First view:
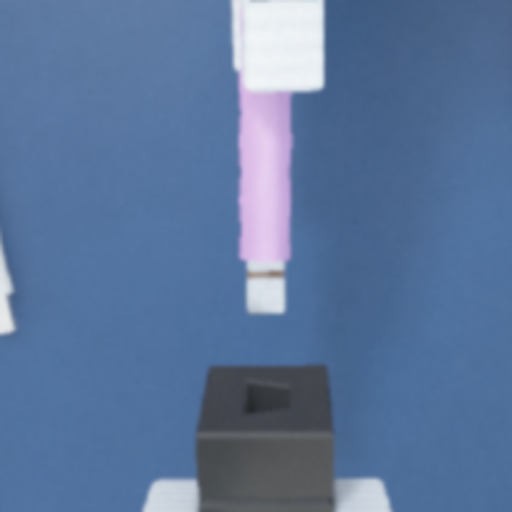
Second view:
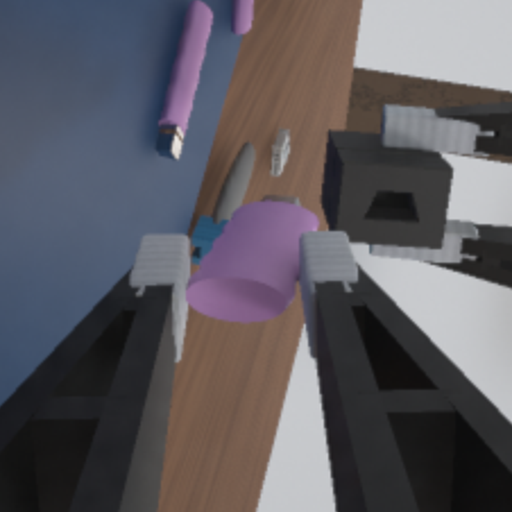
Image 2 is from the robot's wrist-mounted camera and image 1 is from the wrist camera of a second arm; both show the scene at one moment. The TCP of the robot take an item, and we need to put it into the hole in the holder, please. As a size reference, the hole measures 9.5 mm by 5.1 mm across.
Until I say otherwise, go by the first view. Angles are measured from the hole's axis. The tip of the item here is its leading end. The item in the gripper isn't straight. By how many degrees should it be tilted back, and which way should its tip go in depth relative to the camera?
11°, tip away from the camera
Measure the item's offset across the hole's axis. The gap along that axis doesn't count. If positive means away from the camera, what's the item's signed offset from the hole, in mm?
+19.7 mm
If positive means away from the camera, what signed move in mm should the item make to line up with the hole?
-19.7 mm
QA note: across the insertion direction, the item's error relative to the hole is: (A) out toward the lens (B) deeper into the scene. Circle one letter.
B
